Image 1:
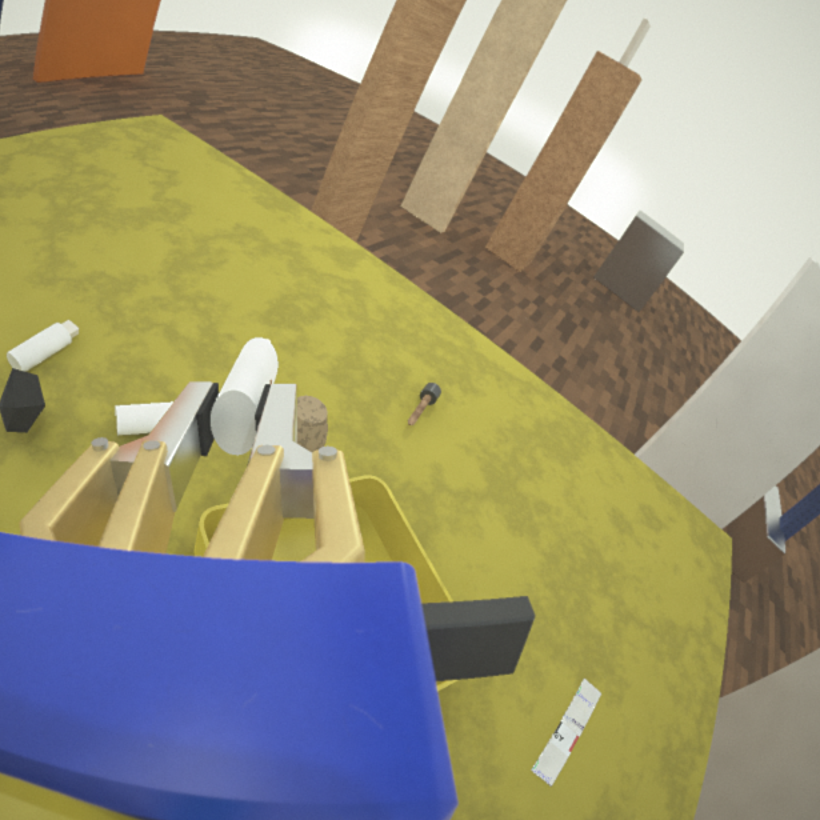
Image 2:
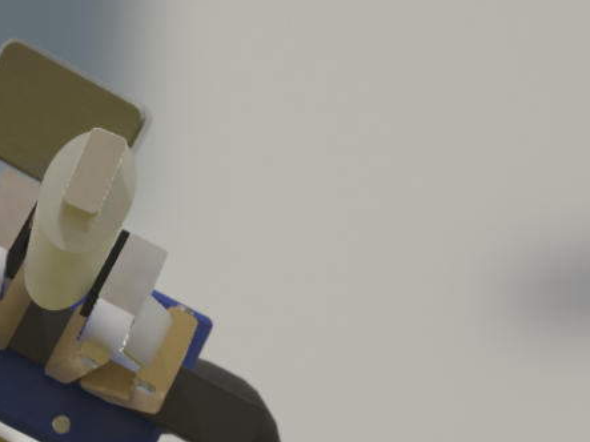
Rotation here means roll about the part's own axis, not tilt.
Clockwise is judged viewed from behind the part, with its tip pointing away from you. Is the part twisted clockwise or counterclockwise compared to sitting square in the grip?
clockwise

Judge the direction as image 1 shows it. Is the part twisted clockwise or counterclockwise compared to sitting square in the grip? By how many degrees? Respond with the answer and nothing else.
5° clockwise

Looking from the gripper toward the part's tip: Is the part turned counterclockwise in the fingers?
no
